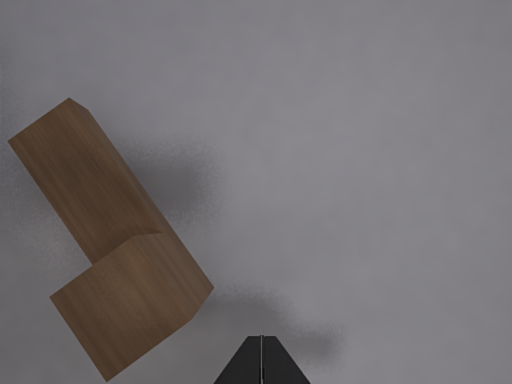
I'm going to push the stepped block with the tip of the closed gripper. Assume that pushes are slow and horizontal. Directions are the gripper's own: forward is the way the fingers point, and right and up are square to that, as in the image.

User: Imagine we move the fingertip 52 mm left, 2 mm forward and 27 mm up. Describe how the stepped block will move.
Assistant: It slides, and turns clockwise by about 25° (seen from above).
